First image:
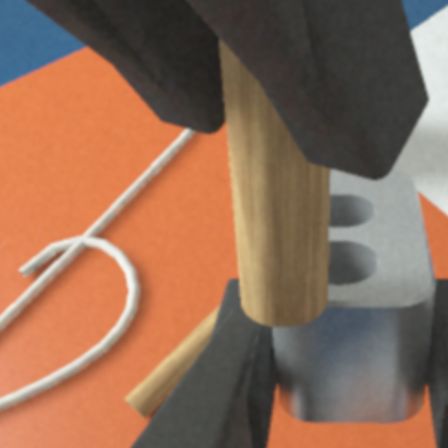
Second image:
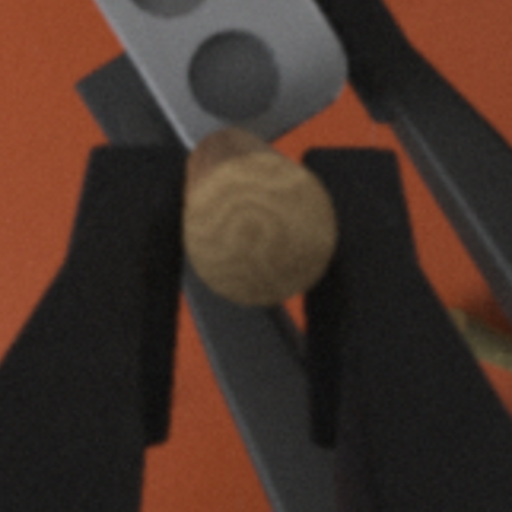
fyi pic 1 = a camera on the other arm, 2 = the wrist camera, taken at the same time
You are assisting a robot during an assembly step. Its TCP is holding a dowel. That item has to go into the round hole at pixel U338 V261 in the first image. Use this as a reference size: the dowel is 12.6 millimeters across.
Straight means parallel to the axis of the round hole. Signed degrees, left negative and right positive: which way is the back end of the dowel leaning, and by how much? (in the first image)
+2°
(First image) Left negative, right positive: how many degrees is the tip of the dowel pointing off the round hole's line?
-2°
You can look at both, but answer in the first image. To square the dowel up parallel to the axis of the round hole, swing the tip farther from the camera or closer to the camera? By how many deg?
Closer, 2°
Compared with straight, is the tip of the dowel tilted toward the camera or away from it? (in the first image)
The tip is tilted 2° away from the camera.
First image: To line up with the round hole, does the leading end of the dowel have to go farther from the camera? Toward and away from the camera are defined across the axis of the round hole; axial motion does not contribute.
Yes
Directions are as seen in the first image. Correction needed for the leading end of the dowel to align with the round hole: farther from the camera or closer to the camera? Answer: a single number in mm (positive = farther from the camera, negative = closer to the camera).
11
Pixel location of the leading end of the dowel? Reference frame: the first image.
(284, 298)
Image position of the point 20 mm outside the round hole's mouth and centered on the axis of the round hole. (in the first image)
(337, 146)
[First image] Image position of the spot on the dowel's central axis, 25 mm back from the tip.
(279, 139)
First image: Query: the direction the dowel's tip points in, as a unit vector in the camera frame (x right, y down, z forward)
[-0.03, 0.82, 0.56]
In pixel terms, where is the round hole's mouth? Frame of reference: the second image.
(234, 75)
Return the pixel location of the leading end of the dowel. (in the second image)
(231, 171)
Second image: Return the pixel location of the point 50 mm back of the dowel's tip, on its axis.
(252, 214)
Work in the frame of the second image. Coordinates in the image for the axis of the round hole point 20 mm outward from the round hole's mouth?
(232, 71)
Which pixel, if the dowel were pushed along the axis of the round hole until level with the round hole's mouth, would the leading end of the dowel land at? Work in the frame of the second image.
(231, 171)
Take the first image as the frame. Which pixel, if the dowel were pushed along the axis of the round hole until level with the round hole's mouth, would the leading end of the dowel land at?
(285, 303)
